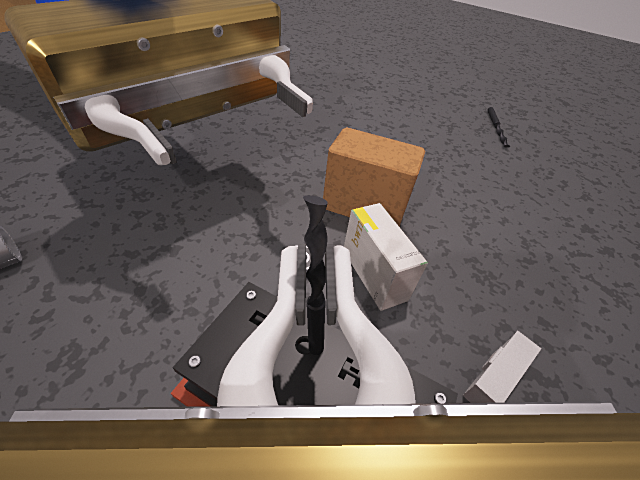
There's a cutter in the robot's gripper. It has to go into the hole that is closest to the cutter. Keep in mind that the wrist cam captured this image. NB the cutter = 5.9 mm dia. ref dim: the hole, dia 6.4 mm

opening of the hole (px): (305, 345)
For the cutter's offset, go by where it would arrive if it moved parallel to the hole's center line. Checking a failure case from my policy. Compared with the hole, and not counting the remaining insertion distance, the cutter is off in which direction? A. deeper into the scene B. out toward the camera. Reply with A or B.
B
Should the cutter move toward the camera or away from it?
away
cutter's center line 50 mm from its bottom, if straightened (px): (329, 268)
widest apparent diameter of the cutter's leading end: 12 px
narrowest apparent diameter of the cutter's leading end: 12 px
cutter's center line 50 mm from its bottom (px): (315, 268)
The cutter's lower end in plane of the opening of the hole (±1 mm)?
yes
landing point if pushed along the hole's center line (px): (316, 348)
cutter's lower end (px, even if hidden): (316, 348)
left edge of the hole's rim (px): (296, 343)
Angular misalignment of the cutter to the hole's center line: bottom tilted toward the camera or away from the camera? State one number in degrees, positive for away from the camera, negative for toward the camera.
1
